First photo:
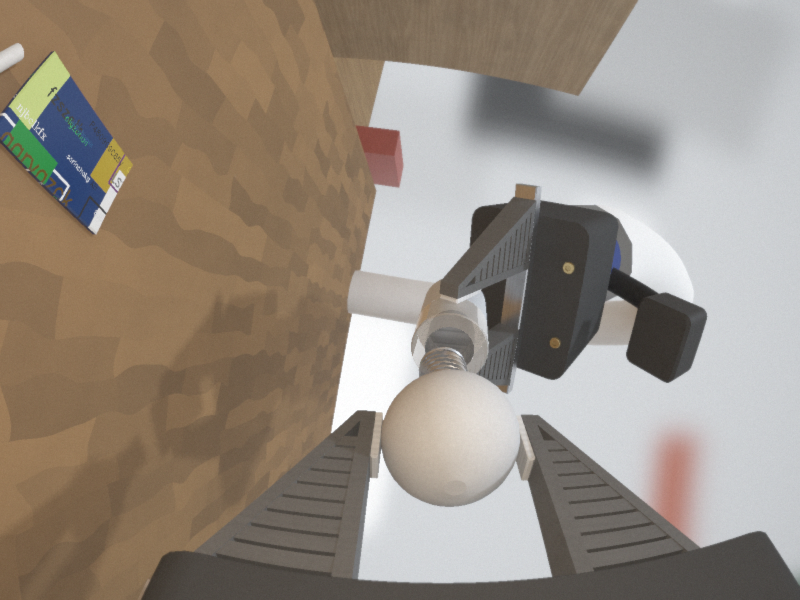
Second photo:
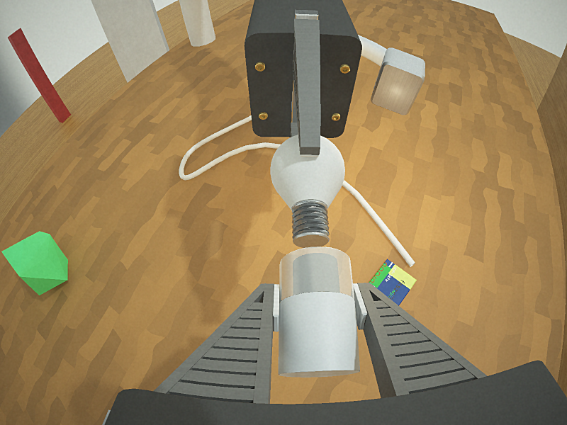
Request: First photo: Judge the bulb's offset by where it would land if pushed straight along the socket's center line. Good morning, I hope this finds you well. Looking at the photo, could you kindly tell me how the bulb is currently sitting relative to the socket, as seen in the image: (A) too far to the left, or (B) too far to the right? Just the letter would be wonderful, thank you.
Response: A

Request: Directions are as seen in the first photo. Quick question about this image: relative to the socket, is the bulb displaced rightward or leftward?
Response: It's displaced leftward.

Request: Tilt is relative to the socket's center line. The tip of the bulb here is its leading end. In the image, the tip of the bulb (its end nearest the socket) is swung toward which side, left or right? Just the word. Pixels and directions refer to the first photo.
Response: left

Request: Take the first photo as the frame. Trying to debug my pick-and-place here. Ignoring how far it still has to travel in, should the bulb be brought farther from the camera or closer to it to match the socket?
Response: Closer

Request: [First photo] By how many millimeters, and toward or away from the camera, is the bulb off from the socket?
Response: 0.9 mm away from the camera.

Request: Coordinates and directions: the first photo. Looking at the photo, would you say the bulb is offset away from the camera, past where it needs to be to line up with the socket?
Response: Yes
